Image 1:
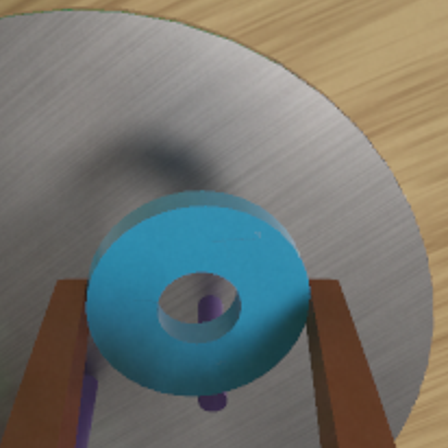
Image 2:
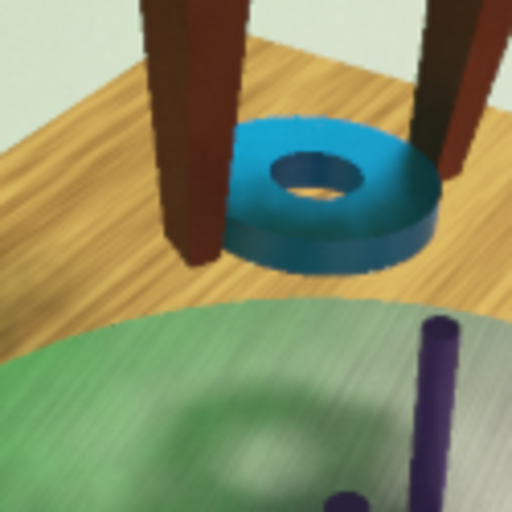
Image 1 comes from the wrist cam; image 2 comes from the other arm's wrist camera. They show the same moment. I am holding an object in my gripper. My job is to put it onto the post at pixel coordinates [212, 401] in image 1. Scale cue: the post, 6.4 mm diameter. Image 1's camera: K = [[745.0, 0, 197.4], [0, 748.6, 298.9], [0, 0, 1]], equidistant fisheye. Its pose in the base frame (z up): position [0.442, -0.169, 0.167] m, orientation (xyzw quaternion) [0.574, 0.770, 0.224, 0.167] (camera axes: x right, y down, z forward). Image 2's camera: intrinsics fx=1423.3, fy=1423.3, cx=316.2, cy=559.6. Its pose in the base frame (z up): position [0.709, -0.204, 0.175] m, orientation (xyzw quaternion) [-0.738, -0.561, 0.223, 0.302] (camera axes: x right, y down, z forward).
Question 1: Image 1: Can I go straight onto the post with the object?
Not yet. Tilt the object's back end 5 degrees to the left, pivoting on its leading end. Move the object 31.6 mm further from the camera. Then guide it straight on.
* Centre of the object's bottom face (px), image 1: (196, 289)
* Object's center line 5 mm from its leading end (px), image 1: (198, 304)
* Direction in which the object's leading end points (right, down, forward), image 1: [-0.09, -0.54, 0.84]
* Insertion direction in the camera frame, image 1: [0.00, -0.54, 0.84]
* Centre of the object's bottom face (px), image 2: (313, 210)
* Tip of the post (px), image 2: (441, 327)
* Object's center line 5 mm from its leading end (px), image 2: (315, 183)
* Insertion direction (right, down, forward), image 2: [-0.01, 0.70, 0.72]
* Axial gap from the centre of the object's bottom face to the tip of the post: 5.1 mm
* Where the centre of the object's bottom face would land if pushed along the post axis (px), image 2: (313, 237)
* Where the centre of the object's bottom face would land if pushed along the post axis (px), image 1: (196, 275)
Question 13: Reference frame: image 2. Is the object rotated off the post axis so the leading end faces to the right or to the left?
Left
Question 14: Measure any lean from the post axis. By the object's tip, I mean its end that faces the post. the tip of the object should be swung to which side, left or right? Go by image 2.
right
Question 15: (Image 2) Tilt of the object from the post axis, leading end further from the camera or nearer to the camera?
Nearer
